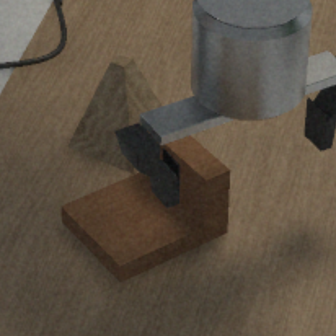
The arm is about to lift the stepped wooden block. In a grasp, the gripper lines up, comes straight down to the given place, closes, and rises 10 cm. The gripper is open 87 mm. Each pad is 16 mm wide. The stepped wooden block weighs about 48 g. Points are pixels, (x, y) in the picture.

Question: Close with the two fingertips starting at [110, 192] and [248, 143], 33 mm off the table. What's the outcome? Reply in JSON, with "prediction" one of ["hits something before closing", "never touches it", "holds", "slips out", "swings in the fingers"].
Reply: {"prediction": "holds"}
